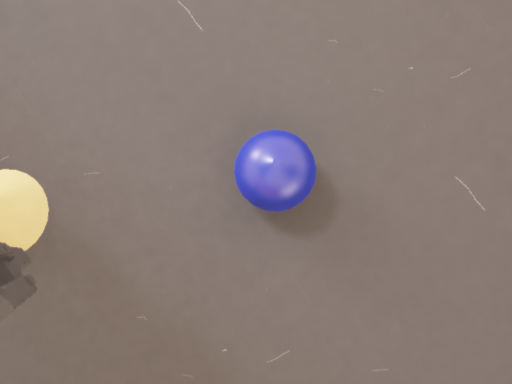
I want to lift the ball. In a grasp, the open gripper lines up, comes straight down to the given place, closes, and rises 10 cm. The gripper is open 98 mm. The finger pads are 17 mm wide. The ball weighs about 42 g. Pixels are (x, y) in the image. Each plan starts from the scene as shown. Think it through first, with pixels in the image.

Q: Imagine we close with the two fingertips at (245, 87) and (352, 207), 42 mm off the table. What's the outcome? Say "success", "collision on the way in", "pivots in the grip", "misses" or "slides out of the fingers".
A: Way in: clear.
The fingers overlap it by 7 mm from their tips.
They meet a corner or a slope.
That's too steep for friction to hold.
Answer: slides out of the fingers

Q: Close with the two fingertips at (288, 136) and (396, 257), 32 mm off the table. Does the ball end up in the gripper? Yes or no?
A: Way in: a finger hits the ball at (279, 139).
Answer: No

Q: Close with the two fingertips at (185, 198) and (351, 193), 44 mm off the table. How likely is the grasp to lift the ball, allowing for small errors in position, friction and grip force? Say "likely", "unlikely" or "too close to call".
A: Way in: clear.
The fingers overlap it by 4 mm from their tips.
They meet a corner or a slope.
That's too steep for friction to hold.
Answer: unlikely

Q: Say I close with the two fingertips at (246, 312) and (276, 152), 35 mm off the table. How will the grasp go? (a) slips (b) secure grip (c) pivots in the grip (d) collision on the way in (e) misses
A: Way in: a finger hits the ball at (280, 147).
Answer: d

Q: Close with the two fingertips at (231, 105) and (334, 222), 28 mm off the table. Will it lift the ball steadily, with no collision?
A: Way in: clear.
The fingers overlap it by 23 mm from their tips.
Width at the pads: 50 mm
Once gripped, the pads press on it about 10° from head-on.
Weight: about 42 g
Center of mass: (275, 170), 6 mm horizontally from the middle of where it's gripped
The pads can hold that.
Answer: Yes
